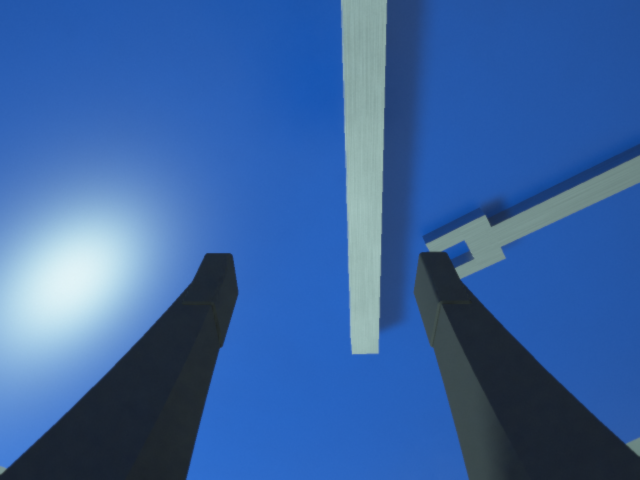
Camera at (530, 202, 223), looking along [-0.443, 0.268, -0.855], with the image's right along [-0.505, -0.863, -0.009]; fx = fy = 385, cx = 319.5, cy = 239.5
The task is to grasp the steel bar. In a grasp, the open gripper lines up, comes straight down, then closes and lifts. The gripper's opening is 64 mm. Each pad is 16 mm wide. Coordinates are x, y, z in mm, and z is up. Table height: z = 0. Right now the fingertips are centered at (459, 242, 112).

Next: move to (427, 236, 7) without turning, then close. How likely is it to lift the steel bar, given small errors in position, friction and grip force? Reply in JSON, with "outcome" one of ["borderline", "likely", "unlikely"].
{"outcome": "likely"}

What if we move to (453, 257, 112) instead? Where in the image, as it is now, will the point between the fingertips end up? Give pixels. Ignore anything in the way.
(299, 300)

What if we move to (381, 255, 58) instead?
(373, 321)

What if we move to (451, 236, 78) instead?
(347, 234)

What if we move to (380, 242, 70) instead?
(397, 329)

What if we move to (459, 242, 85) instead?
(325, 235)

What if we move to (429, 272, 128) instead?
(296, 386)

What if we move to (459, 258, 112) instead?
(290, 290)
